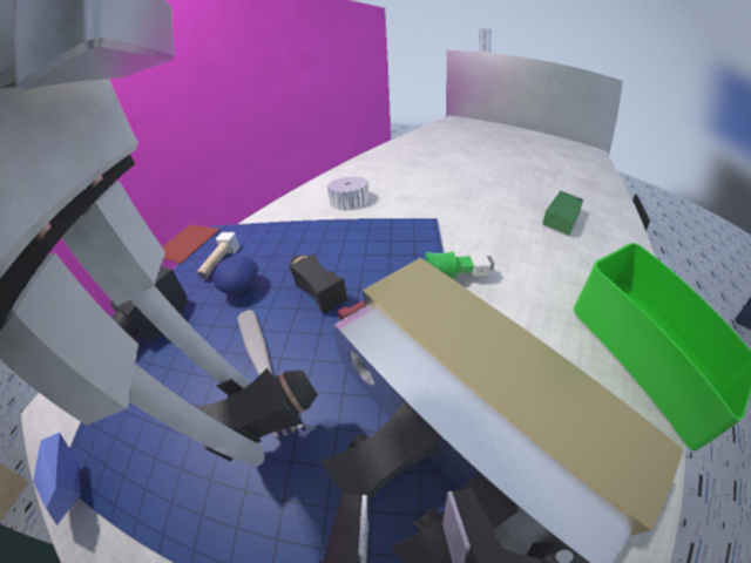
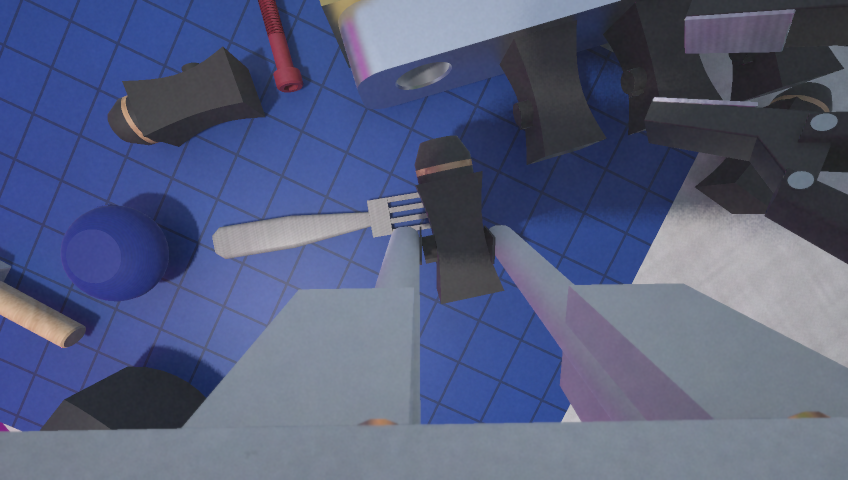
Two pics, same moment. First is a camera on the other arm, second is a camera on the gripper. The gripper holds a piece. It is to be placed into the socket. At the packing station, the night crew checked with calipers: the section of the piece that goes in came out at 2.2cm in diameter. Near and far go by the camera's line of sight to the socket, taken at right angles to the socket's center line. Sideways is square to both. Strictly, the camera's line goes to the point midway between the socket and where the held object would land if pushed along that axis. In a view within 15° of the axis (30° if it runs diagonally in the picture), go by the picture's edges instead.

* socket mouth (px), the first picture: [360, 367]
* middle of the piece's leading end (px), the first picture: [310, 382]
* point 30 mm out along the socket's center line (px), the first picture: [313, 396]
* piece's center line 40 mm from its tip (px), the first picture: [243, 418]
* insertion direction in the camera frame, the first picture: [0.79, -0.43, 0.44]
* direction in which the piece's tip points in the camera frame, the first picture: [0.82, -0.45, 0.34]
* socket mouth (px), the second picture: [423, 76]
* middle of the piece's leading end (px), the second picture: [438, 140]
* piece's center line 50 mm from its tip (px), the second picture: [462, 263]
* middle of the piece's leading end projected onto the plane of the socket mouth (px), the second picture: [418, 68]
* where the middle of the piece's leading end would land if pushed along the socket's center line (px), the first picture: [355, 354]

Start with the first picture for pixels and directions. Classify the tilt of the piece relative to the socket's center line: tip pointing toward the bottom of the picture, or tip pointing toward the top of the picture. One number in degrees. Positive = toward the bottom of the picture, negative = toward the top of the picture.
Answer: 1

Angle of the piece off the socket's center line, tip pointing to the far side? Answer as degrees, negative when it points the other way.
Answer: -6

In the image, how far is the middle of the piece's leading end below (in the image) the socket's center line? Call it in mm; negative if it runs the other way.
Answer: -7.2

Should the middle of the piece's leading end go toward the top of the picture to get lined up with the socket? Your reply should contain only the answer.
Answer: no

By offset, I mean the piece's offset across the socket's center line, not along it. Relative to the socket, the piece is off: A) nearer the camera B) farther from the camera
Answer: A

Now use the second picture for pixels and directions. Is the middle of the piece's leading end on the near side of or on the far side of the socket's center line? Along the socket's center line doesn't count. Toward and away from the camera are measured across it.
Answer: near side

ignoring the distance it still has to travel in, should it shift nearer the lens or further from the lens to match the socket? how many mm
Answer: further from the lens, 10.1 mm
